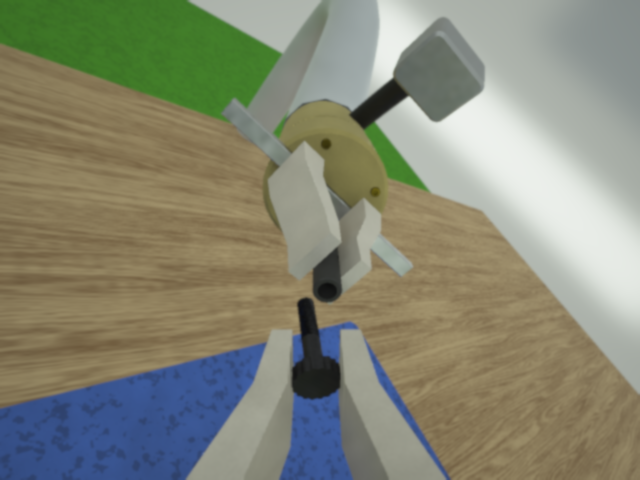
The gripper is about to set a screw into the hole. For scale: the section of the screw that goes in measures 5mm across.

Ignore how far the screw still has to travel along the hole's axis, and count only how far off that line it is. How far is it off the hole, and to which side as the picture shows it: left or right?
6 mm to the left
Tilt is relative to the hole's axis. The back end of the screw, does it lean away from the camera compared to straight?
Yes
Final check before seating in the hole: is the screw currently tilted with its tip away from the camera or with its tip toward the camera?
It is tilted with its tip 9.3° toward the camera.
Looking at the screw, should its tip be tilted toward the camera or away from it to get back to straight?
away
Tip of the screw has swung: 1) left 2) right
1
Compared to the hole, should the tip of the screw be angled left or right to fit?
Right.
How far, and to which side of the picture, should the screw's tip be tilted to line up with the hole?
7.2° to the right
